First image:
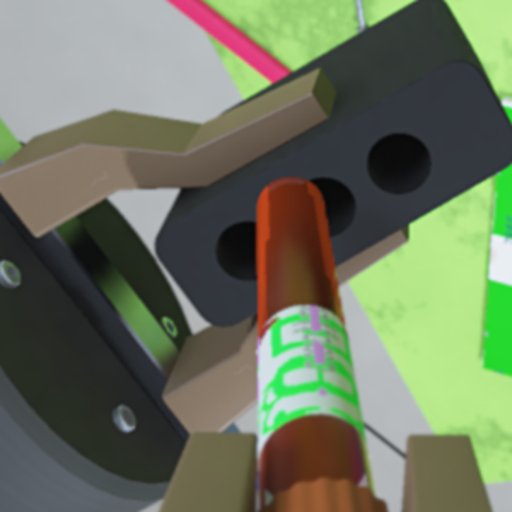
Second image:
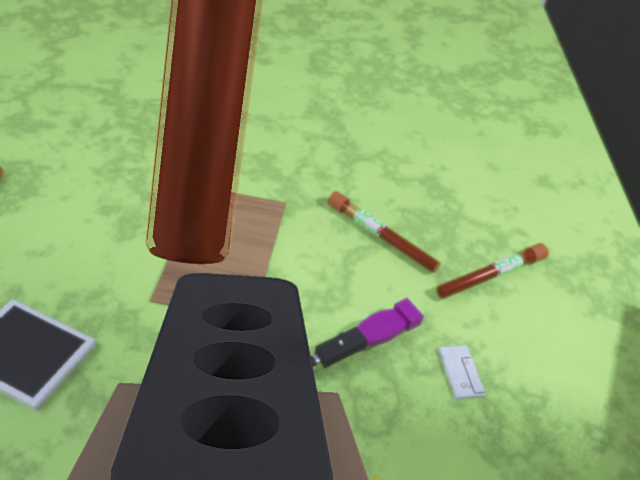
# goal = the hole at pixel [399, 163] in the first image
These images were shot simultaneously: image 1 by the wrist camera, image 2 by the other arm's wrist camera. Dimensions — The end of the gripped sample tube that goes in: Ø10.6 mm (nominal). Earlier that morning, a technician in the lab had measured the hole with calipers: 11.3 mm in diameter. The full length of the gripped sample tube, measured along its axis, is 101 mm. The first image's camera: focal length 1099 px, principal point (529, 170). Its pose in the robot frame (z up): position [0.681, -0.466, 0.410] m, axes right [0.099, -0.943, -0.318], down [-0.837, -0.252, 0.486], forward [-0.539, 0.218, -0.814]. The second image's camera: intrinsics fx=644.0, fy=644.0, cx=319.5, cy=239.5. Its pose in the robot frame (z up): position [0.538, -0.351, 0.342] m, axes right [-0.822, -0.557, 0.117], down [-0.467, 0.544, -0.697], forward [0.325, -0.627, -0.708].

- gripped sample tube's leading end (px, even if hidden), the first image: (290, 206)
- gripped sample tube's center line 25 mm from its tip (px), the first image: (296, 266)
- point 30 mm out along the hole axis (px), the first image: (405, 221)
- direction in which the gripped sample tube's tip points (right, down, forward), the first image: [-0.23, -0.30, 0.92]
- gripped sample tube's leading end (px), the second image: (187, 254)
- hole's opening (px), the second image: (237, 316)
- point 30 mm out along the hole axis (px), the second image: (251, 127)
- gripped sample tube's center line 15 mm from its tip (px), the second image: (201, 136)
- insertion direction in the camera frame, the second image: [-0.10, 0.96, 0.26]
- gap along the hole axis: 15.0 mm
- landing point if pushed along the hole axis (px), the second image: (181, 360)
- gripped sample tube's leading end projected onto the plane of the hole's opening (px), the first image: (296, 178)

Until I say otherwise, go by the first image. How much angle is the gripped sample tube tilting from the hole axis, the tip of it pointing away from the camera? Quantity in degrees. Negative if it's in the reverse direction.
-1

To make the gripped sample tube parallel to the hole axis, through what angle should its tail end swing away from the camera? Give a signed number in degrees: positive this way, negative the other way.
-1

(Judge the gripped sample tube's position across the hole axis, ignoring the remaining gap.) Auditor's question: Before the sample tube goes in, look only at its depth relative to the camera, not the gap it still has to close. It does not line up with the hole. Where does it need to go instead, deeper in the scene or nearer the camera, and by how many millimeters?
Nearer the camera, 3.5 mm

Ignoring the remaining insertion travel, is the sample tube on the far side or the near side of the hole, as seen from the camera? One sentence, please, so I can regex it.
It is on the far side.

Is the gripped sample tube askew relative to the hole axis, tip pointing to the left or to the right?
left

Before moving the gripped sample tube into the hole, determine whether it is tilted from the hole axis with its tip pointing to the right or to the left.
left

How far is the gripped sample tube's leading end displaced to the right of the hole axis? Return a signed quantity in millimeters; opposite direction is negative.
-17.6

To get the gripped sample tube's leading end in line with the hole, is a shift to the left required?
no

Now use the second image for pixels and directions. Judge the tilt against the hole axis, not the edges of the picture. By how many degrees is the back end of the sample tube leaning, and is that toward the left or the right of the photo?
4°, toward the right.

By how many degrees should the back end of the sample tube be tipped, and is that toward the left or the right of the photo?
4°, toward the left.
